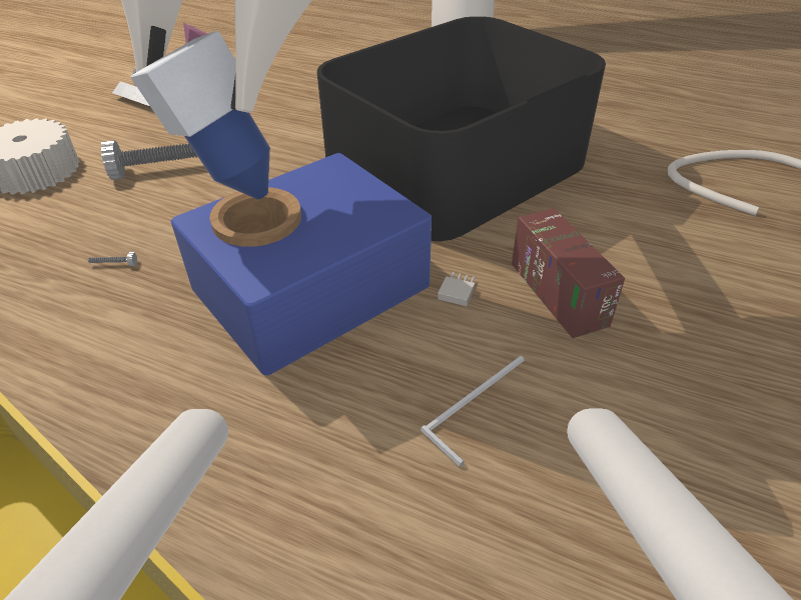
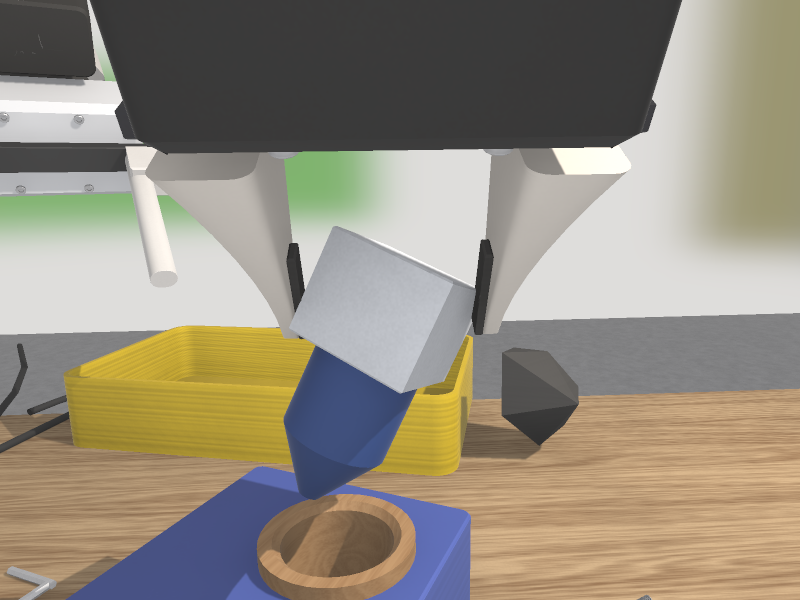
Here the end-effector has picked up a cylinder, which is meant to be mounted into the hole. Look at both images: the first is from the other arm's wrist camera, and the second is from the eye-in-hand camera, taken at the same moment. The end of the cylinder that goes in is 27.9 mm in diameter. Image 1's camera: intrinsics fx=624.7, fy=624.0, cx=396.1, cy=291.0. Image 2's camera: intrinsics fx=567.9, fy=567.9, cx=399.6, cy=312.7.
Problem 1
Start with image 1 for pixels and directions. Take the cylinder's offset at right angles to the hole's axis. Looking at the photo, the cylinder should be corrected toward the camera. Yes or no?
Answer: No
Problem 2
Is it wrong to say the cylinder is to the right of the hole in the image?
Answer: No
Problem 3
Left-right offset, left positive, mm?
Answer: -4.3 mm
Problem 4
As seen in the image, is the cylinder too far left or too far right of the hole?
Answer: Too far right
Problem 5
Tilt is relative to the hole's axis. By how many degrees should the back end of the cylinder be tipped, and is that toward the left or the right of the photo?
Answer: 21°, toward the right.
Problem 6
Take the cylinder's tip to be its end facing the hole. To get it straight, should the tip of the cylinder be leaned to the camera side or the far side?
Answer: Lean it 15° to the far side.
